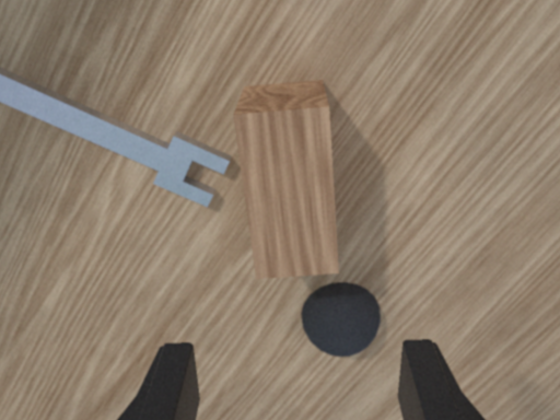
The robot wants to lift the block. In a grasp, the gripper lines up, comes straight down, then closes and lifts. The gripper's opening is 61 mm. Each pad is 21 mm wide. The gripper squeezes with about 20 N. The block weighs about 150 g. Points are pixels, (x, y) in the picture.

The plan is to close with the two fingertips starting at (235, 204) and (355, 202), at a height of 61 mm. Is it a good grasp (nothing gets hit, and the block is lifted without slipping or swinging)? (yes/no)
no
